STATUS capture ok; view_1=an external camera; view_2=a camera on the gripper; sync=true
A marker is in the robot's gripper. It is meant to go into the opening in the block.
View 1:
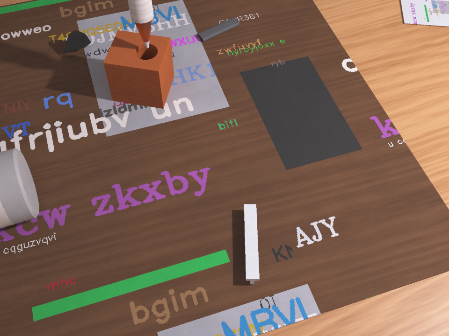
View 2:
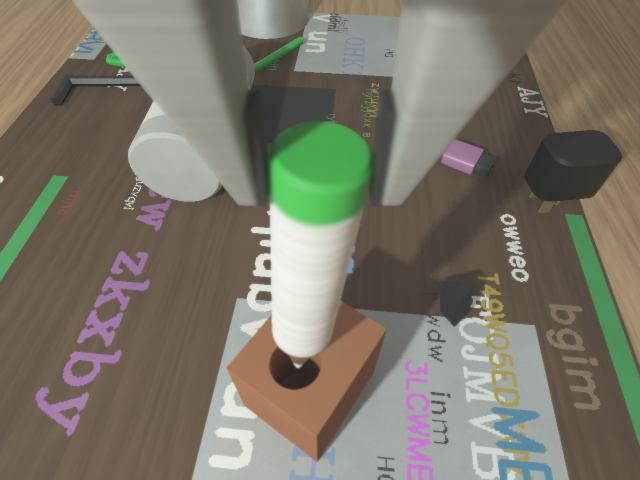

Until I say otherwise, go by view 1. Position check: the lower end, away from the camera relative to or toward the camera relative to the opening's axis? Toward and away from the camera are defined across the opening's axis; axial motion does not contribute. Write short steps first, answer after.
View 1: lower end at (147, 47), opening at (146, 51)
View 2: lower end at (298, 365), opening at (295, 363)
Let g be the gap along the axis, d the offset away from view 1's camera, and s the offset to the right in view 1
s ≈ 1.4 mm
In view 1 it looks 3.1 mm out along the axis: 0.73 g + 0.69 d = 3.1
In view 2 it looks 1.0 mm across the axis (right is positive): 0.92 d - 0.38 s = 1.0
Solving: g = 2.7 mm, d = 1.7 mm
So: Away

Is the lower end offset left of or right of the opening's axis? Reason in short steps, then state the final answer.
Lower end at (147, 47), opening at (146, 51)
Gap along the axis ≈ 2.8 mm
Pushed straight in, it lands at (147, 50)
Its miss has a component of 1.7 px right
Scale that way ≈ 1.21 px/mm
Offset = 1.7 / 1.21 = 1.4 mm
So: Right

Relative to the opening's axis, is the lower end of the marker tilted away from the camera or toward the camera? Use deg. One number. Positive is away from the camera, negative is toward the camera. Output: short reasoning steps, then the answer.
Lower end at (147, 47)
30 mm back along its center line: (142, 17)
If it were straight, that would be at (143, 18)
The difference has a component of 2.1 px away from the camera
At about 0.86 px/mm, that's 2.1 / 0.86 = 2.4 mm
Its tail end leans asin(2.4 / 30) = 5° that way, so its lower end points toward the camera
So: -5

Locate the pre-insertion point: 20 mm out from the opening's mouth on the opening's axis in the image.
(143, 33)

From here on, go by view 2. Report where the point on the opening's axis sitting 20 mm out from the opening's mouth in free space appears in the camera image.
(292, 340)

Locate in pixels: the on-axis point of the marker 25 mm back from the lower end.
(301, 336)

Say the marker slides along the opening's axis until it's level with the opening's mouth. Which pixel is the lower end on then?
(298, 368)

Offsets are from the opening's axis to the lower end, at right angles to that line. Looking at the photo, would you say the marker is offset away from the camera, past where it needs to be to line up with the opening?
No

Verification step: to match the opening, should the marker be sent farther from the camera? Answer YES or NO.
YES
